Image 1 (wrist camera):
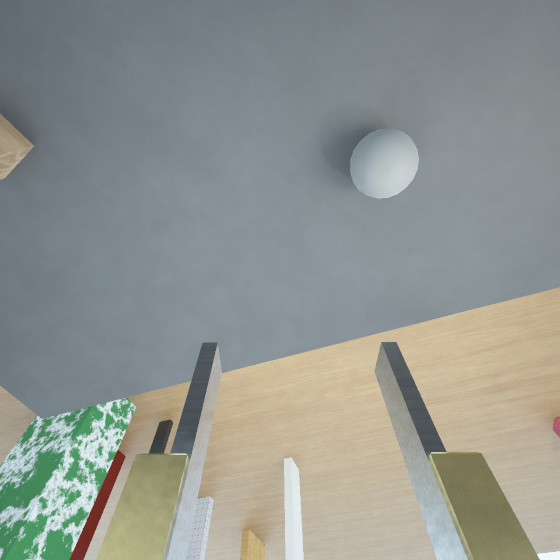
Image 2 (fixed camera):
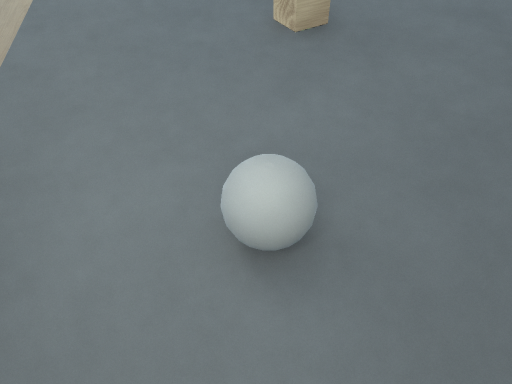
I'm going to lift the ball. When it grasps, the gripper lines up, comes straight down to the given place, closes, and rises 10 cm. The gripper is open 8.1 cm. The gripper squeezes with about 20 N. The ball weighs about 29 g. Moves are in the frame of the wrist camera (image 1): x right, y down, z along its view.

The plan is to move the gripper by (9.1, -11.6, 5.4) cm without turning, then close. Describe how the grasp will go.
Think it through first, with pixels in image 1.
Open fingertips: (366, 169) and (484, 169)
Their height above the table: 2.7 cm
Way in: a finger hits the ball at (372, 169).
Answer: A finger hits the ball on the way in.
